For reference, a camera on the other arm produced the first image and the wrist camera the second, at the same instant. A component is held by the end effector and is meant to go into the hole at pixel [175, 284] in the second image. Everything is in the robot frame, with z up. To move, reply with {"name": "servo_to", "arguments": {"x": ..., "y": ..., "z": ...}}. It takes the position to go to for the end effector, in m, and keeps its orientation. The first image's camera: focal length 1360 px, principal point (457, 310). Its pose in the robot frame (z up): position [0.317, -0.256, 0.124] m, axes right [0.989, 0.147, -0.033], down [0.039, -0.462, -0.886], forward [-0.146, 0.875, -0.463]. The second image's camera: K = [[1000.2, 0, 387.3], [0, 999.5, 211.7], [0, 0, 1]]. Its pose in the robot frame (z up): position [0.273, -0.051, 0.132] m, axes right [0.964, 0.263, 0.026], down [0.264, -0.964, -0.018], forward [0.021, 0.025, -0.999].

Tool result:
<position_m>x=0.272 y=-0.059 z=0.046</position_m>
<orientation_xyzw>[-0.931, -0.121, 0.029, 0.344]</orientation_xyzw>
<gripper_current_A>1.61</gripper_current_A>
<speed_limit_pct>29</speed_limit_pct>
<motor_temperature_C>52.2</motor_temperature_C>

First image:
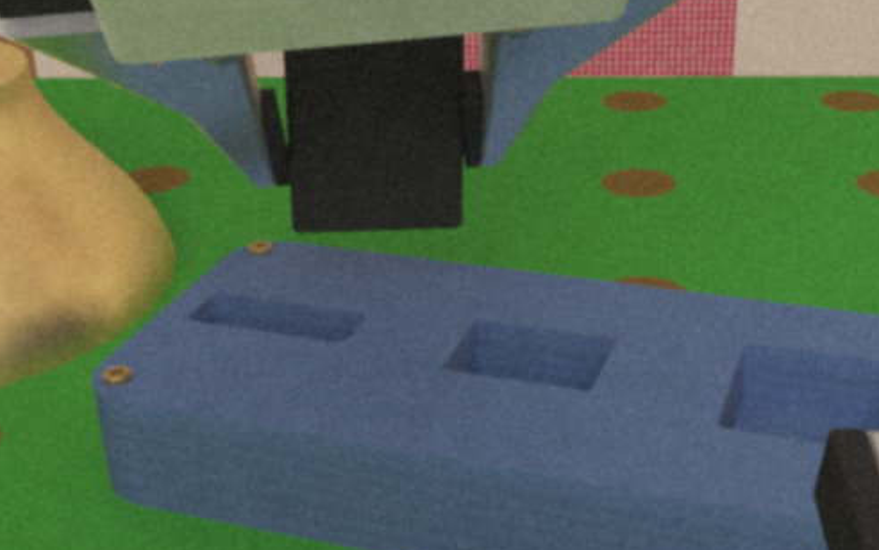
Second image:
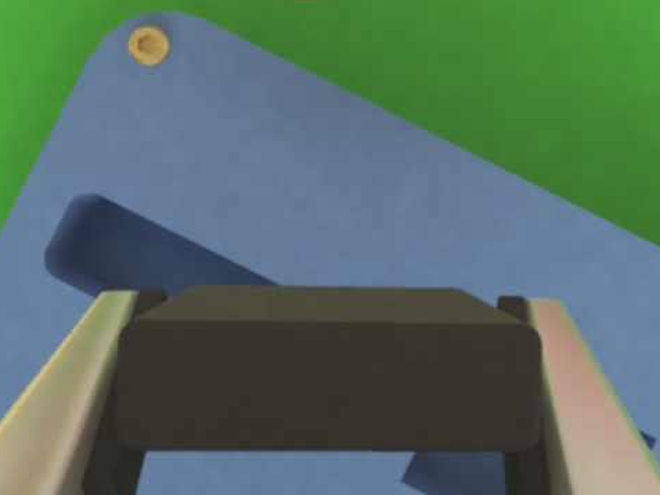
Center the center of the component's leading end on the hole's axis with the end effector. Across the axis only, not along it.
{"name": "servo_to", "arguments": {"x": 0.254, "y": -0.060, "z": 0.046}}
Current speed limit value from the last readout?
29%
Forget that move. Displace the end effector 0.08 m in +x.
{"name": "servo_to", "arguments": {"x": 0.352, "y": -0.059, "z": 0.046}}
